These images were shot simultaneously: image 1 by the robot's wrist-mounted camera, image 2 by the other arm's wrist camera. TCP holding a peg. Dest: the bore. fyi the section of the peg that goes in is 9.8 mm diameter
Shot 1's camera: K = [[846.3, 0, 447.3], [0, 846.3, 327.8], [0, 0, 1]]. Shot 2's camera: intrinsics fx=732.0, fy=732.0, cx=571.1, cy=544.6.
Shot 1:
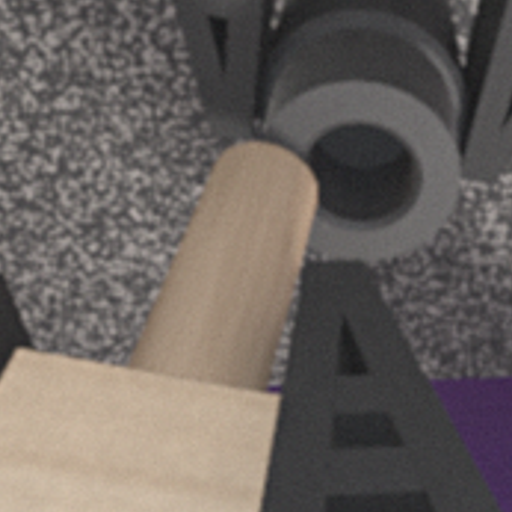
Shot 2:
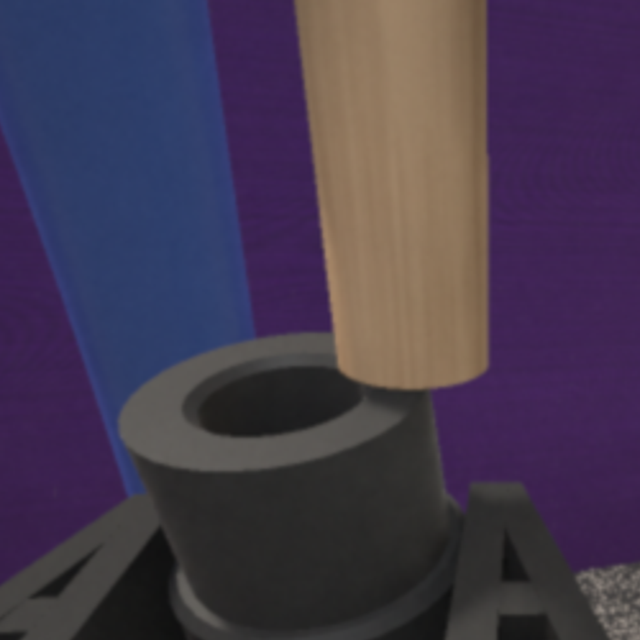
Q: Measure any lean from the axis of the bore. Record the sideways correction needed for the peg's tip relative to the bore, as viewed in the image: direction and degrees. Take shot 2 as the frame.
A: Right, 5.6°
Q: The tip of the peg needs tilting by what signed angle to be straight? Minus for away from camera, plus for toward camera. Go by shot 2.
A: -3.8°
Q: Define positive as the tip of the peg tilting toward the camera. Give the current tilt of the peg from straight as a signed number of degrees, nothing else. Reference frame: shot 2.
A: 3.8
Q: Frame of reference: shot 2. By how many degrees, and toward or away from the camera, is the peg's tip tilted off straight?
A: 3.8 degrees, toward the camera.
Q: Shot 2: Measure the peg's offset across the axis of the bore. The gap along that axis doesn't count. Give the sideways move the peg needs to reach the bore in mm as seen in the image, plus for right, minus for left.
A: -8.7 mm
